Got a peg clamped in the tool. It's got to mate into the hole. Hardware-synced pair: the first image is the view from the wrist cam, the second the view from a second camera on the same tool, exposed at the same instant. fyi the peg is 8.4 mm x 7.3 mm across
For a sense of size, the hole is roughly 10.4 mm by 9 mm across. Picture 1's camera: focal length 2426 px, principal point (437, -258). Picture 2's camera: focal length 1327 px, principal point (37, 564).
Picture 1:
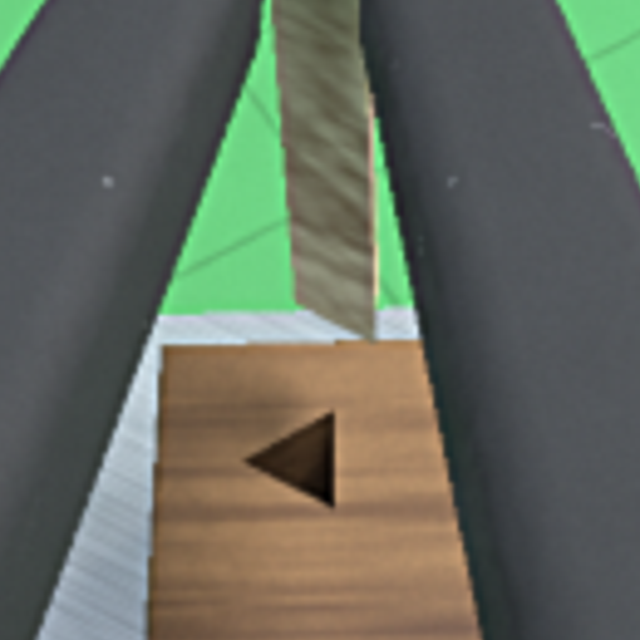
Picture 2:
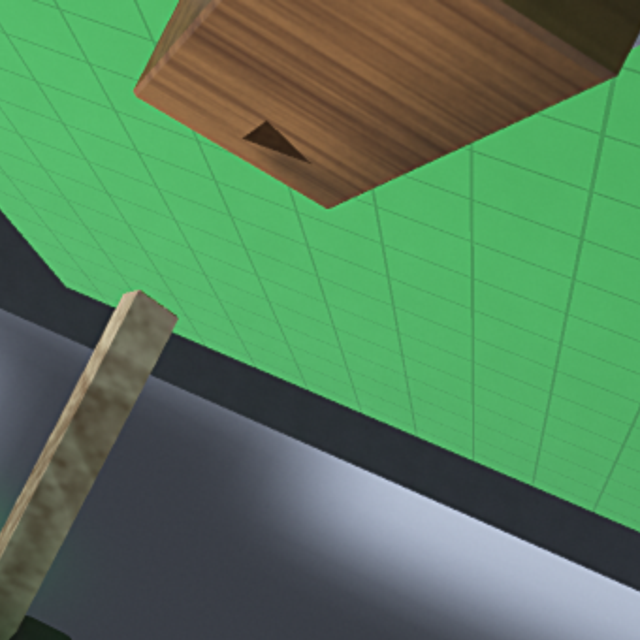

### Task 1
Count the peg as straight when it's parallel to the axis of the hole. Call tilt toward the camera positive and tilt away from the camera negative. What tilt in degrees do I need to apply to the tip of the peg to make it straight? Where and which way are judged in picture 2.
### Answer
-2°

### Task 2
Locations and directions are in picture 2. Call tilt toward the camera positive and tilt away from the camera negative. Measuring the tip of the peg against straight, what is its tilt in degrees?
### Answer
+2°

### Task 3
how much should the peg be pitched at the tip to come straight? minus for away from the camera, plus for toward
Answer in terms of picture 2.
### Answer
-2°

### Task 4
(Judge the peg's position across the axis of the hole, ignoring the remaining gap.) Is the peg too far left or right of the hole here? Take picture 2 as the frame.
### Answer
left
